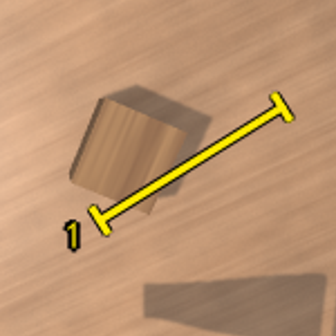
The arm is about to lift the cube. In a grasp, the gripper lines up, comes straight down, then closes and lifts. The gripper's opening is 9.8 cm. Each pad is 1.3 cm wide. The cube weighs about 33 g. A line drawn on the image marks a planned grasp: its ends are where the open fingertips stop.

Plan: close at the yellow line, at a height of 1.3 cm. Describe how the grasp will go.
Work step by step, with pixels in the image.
Open fingertips: [99, 220] and [281, 107]
Way in: clear.
The fingers overlap it by 2.5 cm from their tips.
They meet a corner or a slope.
That's too steep for friction to hold.
Answer: It slips out as the fingers close.
